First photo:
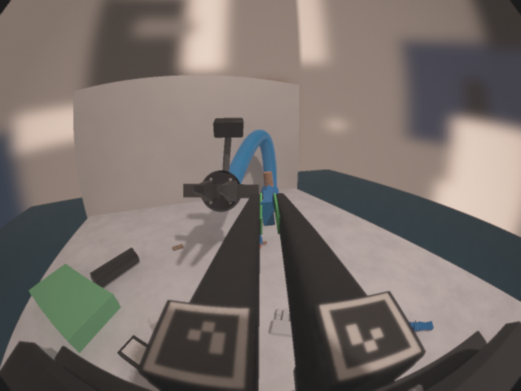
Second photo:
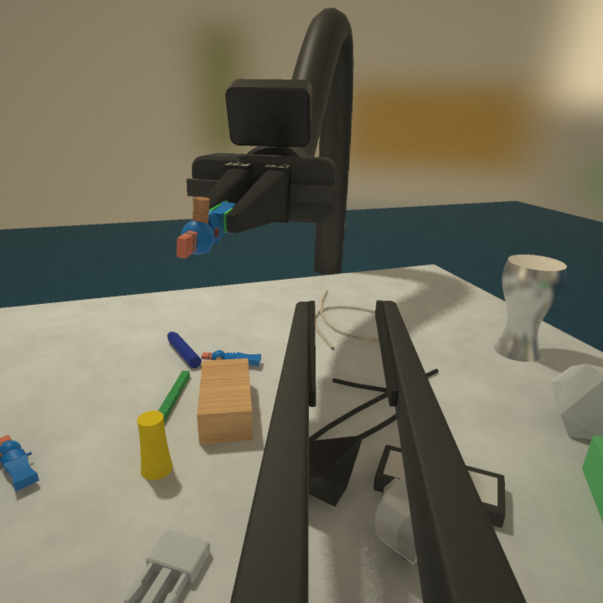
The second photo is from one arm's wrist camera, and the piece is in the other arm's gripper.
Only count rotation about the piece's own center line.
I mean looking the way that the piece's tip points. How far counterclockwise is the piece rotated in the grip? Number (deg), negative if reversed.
7
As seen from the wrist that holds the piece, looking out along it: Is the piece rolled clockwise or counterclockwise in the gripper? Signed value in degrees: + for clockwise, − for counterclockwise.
-7
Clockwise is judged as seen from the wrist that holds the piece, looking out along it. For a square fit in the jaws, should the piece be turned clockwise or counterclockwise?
clockwise
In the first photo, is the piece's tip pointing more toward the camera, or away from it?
away
